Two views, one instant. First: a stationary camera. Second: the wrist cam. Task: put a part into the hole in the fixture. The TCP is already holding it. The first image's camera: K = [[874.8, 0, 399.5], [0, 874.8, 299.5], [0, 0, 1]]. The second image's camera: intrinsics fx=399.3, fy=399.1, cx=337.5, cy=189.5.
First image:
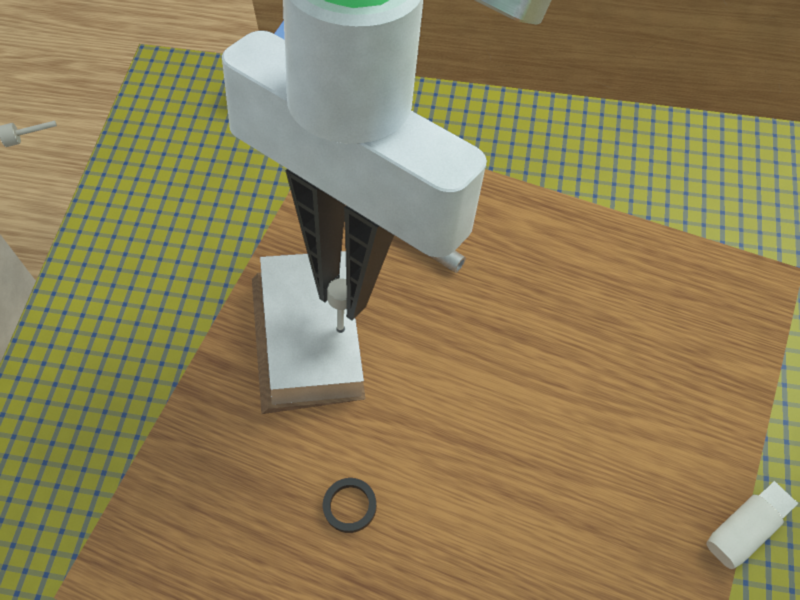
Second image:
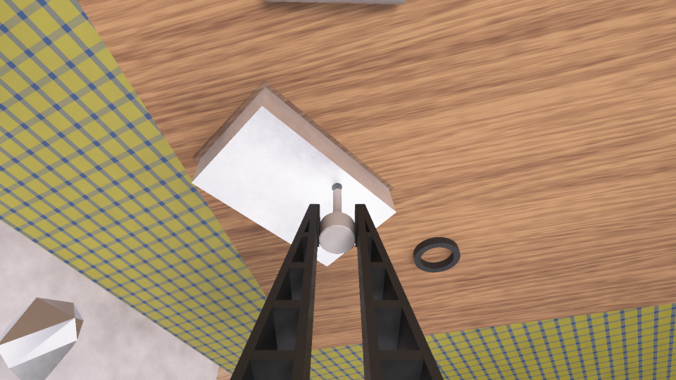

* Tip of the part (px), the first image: [340, 327]
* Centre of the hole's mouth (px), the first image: [340, 328]
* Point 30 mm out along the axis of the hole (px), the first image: [342, 305]
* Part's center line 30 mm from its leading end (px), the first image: [341, 298]
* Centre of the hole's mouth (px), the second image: [336, 187]
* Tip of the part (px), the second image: [337, 192]
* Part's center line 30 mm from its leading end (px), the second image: [337, 226]
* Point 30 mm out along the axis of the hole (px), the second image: [342, 224]
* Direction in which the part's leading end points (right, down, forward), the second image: [0.00, -0.53, 0.85]
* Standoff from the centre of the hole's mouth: 3.2 mm
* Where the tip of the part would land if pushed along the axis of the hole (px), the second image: [336, 188]
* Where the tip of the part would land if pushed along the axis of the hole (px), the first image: [340, 329]

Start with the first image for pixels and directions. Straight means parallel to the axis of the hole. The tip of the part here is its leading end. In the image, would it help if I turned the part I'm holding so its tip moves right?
No

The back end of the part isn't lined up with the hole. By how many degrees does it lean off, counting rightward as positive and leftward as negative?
-2°

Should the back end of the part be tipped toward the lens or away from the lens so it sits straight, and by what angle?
Toward the lens, 6°

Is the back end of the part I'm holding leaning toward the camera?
No.

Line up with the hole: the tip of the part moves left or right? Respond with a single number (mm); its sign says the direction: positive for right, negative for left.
0.4

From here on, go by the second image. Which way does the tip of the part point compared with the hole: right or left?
Right

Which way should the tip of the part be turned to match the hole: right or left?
Left
